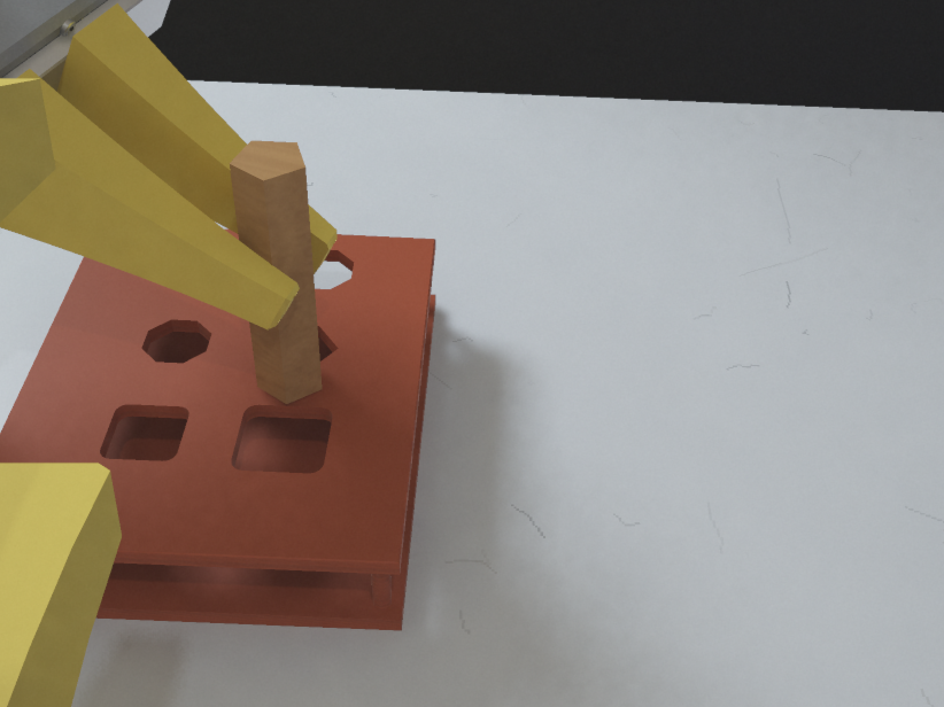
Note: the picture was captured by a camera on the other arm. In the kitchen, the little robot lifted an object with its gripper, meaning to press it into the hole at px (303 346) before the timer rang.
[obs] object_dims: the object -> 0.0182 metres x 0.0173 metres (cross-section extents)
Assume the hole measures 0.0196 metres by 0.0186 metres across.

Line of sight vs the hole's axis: 48°

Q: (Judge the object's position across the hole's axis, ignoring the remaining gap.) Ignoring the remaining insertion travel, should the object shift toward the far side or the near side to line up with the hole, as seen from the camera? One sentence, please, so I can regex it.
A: It should shift toward the far side.

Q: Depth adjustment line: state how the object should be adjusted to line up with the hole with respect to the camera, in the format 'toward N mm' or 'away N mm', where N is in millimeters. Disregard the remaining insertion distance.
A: away 15 mm
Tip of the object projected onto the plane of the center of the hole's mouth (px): [291, 383]

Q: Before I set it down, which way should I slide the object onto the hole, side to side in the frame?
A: Right

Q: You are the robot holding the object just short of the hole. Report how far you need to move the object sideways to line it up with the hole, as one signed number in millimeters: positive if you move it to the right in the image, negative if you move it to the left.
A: +5 mm
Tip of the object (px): [291, 380]

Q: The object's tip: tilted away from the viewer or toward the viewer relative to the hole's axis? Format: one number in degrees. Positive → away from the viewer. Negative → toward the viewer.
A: 0

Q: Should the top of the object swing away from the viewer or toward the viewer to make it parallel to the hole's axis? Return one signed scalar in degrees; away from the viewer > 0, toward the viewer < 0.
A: 0
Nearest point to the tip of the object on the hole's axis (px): [303, 343]

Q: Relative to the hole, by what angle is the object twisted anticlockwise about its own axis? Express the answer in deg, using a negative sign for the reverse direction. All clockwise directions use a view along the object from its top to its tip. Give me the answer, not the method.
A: -17

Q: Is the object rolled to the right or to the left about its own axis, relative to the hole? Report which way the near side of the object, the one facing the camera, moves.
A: Left
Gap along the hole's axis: 1 mm
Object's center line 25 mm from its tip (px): [284, 313]
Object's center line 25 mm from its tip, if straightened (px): [283, 314]
